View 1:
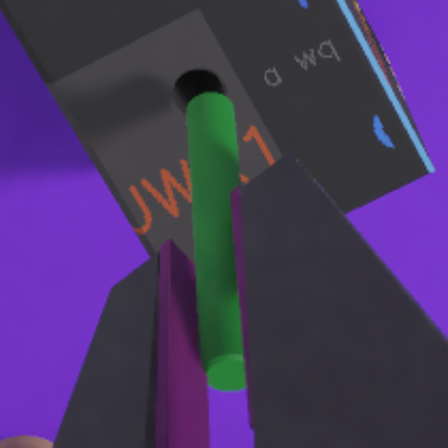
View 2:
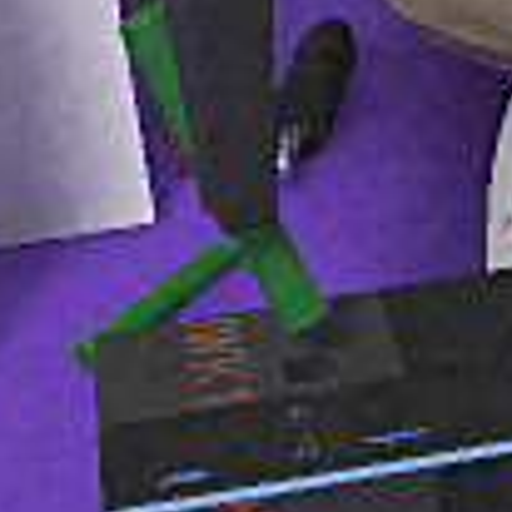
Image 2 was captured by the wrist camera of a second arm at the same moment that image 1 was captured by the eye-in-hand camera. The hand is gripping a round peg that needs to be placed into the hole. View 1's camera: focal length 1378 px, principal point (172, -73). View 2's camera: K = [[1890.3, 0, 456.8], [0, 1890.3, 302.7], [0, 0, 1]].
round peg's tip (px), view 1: (209, 108)
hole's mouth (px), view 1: (198, 94)
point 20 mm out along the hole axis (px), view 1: (201, 186)
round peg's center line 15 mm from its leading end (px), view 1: (219, 230)
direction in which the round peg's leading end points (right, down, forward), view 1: [-0.03, -0.58, 0.82]
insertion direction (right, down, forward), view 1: [0.00, -0.26, 0.97]
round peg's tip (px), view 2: (306, 321)
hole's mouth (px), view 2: (309, 365)
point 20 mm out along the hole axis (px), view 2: (282, 157)
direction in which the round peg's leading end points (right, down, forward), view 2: [0.41, 0.83, 0.39]
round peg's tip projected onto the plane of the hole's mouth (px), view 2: (313, 372)
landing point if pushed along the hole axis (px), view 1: (208, 87)

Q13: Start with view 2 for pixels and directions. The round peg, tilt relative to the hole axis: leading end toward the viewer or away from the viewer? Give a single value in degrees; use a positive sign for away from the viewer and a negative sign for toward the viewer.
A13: -7.1

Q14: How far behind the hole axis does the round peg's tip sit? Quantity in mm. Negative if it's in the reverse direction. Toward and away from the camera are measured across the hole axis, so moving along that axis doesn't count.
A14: -1

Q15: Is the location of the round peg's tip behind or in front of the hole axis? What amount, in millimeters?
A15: 1 mm in front

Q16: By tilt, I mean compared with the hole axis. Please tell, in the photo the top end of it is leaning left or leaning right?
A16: left

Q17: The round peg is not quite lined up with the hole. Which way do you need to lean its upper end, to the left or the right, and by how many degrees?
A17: To the right, 19.2°
